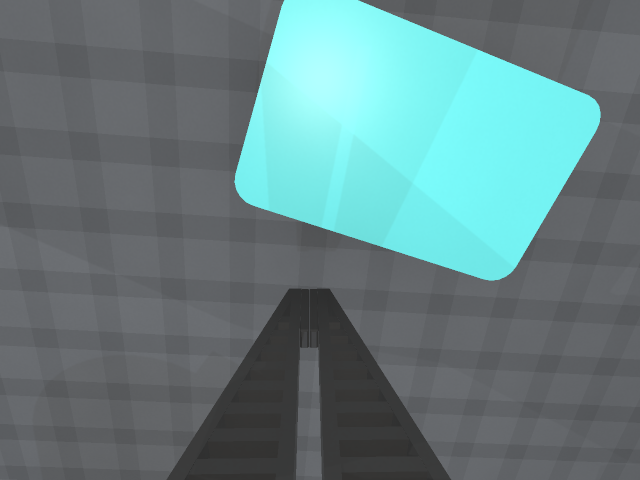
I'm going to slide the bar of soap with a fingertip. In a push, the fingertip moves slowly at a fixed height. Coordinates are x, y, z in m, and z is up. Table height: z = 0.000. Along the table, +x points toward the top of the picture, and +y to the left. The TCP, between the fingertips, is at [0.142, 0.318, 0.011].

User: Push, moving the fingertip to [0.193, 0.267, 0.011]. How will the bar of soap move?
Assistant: It slides, and turns counterclockwise by about 40° (seen from above).

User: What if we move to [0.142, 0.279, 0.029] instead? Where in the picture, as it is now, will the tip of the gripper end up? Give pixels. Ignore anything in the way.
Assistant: [451, 327]

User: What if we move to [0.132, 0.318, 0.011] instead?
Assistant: [309, 324]

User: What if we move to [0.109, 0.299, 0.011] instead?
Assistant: [366, 377]

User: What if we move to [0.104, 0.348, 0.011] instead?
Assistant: [227, 391]
